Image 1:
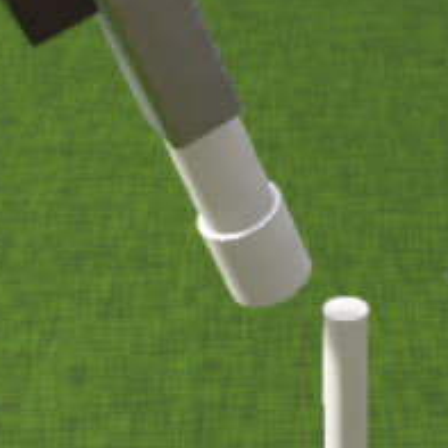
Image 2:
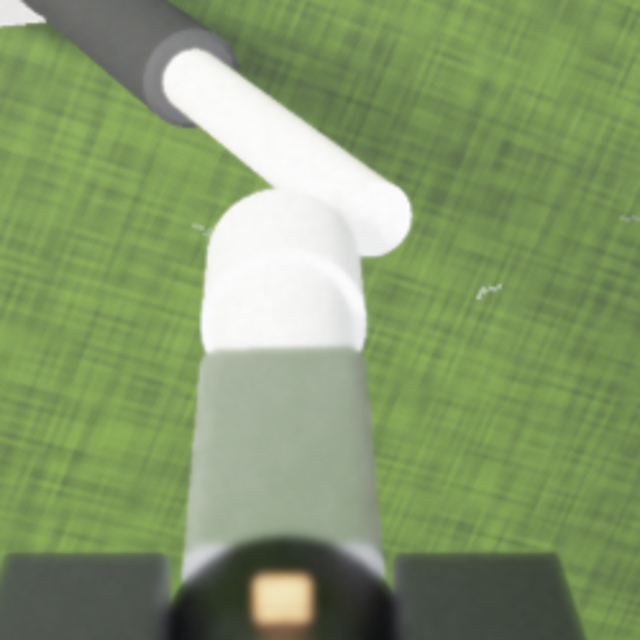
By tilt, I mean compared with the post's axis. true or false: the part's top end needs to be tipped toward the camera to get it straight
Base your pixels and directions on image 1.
false

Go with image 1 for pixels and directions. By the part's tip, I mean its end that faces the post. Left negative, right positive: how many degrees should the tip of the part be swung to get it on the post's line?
-18°

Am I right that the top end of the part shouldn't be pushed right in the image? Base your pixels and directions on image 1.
No

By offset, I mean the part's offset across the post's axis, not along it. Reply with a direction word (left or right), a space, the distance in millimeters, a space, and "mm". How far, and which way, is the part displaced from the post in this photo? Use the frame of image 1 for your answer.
left 9 mm

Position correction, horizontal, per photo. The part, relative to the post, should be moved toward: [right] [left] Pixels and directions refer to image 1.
Right

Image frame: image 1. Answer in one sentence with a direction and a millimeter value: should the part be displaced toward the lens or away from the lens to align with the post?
It should be displaced 4 mm away from the lens.

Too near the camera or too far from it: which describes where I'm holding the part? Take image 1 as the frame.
Too near the camera.
